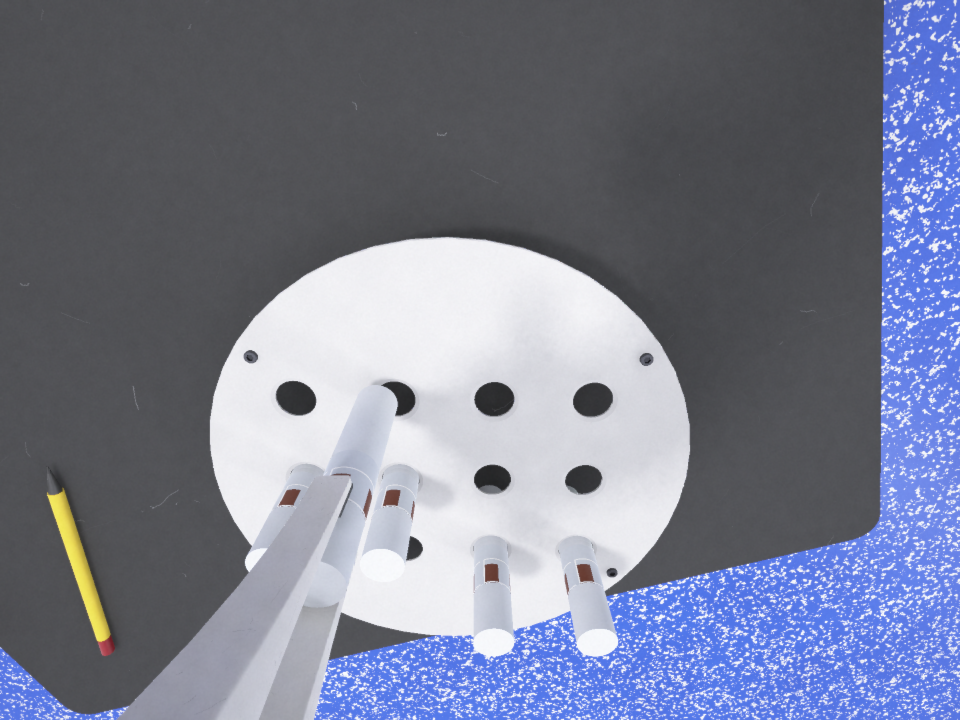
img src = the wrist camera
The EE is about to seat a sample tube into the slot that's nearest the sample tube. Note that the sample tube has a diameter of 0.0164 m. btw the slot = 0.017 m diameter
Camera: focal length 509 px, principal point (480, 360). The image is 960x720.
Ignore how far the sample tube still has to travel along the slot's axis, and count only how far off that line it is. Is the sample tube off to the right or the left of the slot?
It's off to the left.

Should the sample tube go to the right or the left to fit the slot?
It should go to the right.

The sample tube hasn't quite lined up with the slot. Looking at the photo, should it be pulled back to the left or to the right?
It should be pulled back to the right.

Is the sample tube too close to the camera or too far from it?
Too close

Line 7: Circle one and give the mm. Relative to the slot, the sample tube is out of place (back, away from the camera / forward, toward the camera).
Forward, toward the camera, 1.3 mm
